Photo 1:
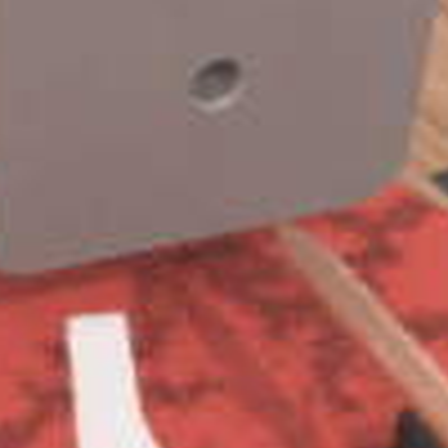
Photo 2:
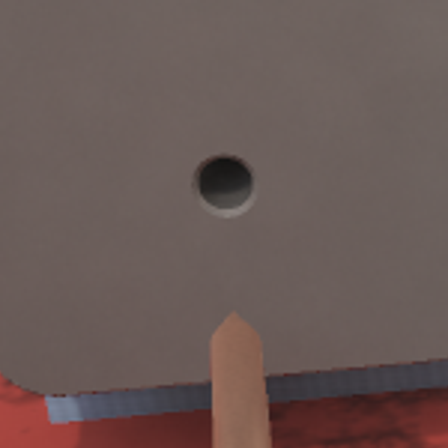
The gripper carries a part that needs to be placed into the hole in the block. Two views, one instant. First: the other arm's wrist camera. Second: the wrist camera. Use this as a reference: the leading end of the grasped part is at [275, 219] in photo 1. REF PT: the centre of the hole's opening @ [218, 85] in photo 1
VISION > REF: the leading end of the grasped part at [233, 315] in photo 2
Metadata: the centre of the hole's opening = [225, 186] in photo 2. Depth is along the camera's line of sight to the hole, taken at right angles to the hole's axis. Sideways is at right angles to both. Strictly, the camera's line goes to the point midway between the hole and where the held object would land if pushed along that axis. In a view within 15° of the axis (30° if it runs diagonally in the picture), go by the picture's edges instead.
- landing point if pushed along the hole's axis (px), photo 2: [239, 253]
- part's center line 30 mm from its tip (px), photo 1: [402, 362]

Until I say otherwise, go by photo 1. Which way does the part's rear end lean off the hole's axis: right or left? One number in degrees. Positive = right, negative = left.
3.8

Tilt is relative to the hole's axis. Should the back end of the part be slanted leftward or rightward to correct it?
It should be slanted leftward.

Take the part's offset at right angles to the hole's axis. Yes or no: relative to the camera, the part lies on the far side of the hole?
Yes
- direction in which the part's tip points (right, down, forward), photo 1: [-0.44, -0.54, 0.72]
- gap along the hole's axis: 19 mm
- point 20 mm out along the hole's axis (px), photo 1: [284, 171]
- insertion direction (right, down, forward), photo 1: [-0.37, -0.57, 0.73]
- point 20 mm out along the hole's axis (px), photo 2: [217, 247]
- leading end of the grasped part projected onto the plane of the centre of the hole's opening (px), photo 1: [215, 138]
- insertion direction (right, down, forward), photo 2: [-0.08, -0.48, 0.87]

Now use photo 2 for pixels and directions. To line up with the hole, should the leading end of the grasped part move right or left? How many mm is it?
left, 3 mm

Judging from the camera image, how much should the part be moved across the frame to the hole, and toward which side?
3 mm toward the left
